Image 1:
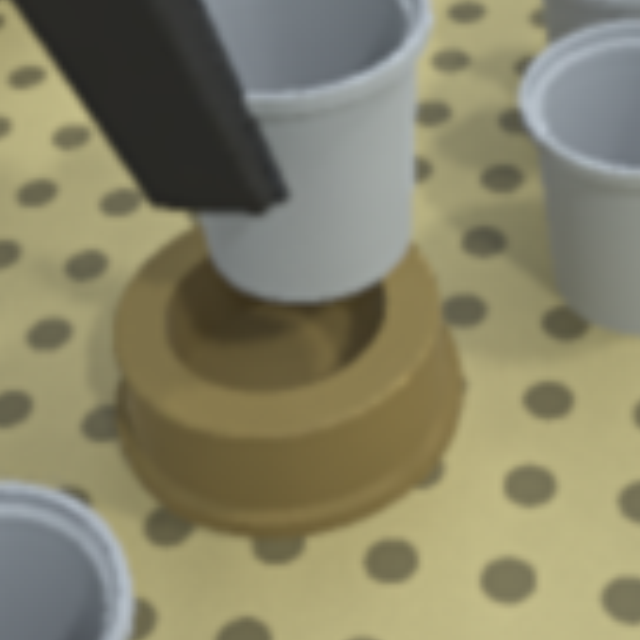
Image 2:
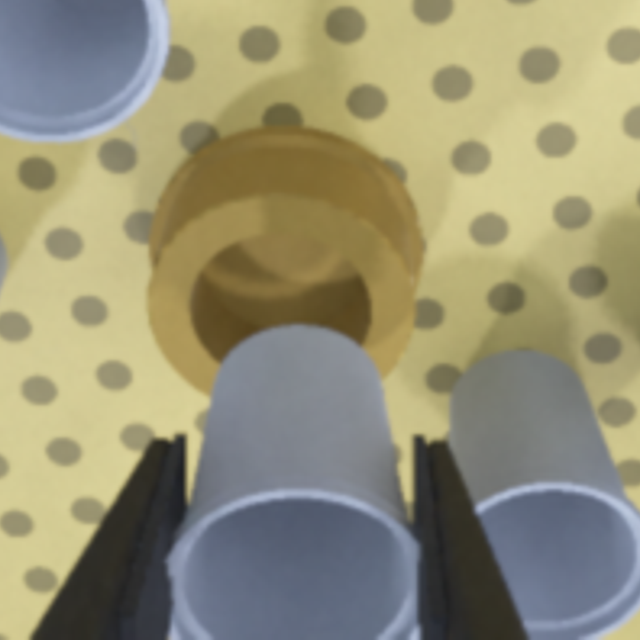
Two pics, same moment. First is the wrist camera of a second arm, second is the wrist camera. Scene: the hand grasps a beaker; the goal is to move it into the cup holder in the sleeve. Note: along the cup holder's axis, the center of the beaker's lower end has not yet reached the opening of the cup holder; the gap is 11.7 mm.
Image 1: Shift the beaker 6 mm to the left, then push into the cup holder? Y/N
Yes. It's already straight, so go ahead.
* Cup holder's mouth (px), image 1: (275, 308)
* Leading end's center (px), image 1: (310, 232)
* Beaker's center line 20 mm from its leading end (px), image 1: (294, 94)
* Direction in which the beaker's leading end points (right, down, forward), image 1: [0.08, 0.80, 0.59]
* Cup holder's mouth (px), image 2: (280, 311)
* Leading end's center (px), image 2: (297, 395)
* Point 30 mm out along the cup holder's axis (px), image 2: (265, 477)
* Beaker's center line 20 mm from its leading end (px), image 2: (296, 518)
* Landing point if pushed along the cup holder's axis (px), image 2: (301, 337)
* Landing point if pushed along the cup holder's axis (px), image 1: (320, 303)

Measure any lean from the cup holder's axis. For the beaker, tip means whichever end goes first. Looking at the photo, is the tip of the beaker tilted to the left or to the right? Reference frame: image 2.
To the left.

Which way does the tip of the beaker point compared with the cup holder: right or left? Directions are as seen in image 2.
Left
